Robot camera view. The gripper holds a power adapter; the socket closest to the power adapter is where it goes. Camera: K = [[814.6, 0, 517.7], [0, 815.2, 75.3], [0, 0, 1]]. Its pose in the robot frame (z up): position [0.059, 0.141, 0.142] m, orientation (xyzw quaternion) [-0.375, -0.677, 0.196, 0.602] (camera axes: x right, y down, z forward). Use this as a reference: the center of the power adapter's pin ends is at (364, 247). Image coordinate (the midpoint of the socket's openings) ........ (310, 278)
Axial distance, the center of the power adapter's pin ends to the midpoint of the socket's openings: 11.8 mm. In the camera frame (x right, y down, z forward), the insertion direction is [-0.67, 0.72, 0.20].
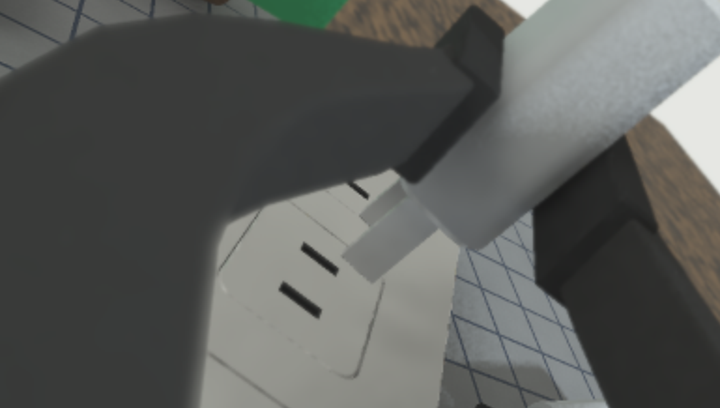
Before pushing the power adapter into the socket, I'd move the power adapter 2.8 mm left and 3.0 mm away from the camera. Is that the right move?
Not yet. Tilt the power adapter's top 6° left, pivoting on its tip. Then make that move, and guide it straight in.
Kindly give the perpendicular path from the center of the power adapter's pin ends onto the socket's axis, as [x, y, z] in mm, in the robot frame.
[-3.5, -2.2, 0.0]
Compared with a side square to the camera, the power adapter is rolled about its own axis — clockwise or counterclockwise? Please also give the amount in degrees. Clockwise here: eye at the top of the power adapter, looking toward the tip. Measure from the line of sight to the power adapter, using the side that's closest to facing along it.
Counterclockwise, 14°
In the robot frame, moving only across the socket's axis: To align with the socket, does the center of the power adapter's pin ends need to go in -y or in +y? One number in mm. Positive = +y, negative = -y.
-2.2
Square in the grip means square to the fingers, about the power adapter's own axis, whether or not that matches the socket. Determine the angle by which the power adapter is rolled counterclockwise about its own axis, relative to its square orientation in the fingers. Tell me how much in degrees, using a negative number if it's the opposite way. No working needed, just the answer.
0
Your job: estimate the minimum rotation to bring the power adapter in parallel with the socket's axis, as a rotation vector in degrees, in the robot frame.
[6, -1, 0]
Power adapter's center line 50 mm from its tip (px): (615, 34)
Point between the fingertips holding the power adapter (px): (518, 107)
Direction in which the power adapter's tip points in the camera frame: [-0.74, 0.64, 0.20]
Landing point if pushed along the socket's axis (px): (316, 298)
